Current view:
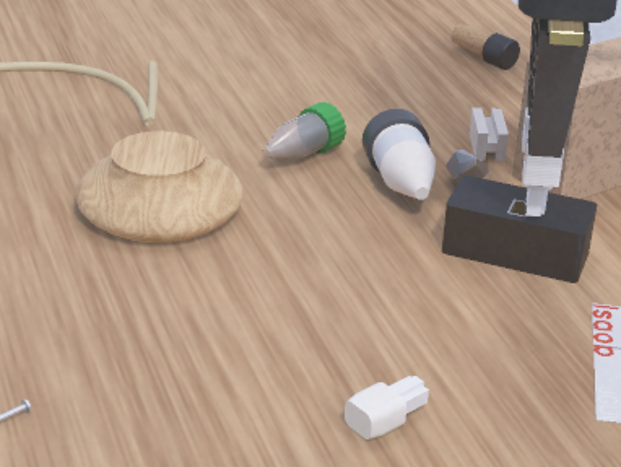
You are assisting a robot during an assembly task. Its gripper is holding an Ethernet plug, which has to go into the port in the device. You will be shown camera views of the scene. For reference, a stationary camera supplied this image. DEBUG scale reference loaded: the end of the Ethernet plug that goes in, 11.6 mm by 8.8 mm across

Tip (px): [532, 211]
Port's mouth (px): [519, 208]
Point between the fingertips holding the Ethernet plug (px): [539, 164]
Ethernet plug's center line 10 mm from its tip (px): [535, 192]
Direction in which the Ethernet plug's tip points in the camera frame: [-0.07, 0.89, 0.45]
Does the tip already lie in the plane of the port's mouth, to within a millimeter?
Yes
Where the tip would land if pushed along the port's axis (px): [532, 212]
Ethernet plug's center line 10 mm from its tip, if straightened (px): [535, 192]
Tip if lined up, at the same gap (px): [520, 206]
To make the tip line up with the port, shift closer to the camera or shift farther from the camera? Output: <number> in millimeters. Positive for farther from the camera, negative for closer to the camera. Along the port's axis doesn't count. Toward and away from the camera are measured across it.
2.6
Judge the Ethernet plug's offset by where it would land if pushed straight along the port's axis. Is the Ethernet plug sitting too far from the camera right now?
No
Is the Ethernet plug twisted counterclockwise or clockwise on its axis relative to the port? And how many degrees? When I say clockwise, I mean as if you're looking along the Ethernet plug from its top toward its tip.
Unclear from this view: somewhere between 13° clockwise and 18° counterclockwise. A closer look or another angle would help.
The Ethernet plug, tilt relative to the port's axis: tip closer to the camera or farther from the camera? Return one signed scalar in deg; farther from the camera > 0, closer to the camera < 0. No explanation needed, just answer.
-5
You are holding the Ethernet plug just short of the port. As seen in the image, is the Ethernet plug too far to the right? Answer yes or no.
Yes
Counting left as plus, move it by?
6.0 mm
